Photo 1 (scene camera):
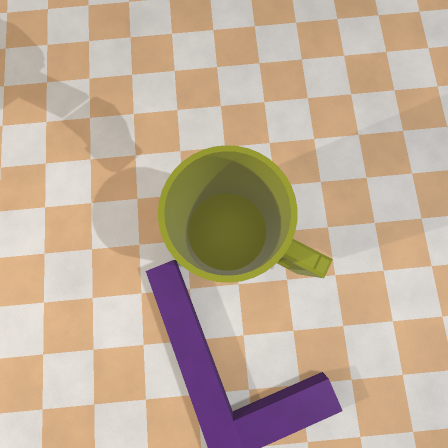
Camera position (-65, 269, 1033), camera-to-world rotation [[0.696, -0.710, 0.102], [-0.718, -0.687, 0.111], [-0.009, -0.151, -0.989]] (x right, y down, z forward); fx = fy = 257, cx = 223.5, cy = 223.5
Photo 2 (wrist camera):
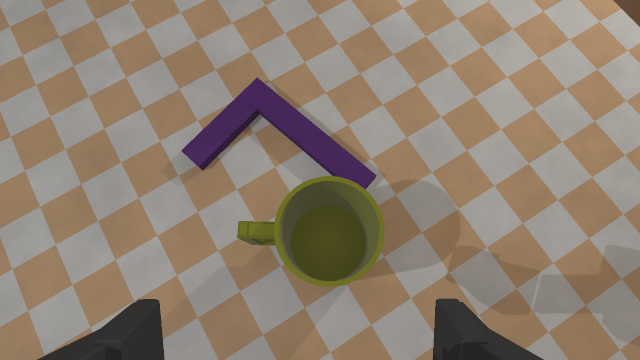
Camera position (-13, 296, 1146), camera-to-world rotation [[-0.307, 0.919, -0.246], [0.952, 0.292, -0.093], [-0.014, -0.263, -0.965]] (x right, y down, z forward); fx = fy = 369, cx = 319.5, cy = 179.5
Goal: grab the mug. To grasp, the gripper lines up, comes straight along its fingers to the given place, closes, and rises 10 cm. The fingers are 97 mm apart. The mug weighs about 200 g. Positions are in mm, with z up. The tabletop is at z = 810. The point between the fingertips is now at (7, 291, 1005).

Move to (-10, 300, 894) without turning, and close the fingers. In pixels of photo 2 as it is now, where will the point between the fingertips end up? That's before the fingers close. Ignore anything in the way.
(330, 286)

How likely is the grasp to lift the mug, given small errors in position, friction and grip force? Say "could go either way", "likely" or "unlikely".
unlikely

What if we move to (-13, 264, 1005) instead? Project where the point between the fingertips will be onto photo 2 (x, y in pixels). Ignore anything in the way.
(246, 252)

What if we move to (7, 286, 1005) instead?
(283, 327)

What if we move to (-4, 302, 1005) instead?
(335, 310)

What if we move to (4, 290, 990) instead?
(298, 315)

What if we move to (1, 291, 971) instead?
(307, 307)

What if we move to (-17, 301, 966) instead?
(339, 275)

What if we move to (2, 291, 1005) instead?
(302, 316)
